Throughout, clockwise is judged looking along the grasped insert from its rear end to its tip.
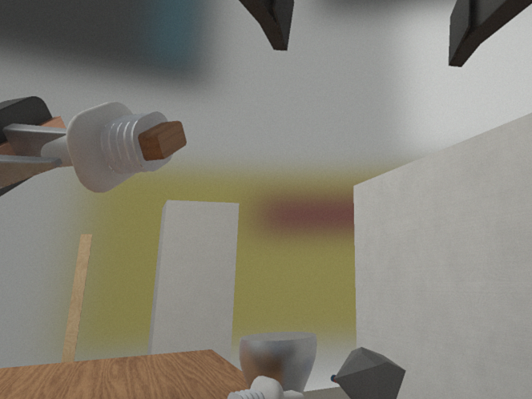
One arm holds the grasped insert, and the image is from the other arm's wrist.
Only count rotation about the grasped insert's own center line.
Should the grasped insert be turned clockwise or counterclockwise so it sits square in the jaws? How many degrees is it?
clockwise, 7°
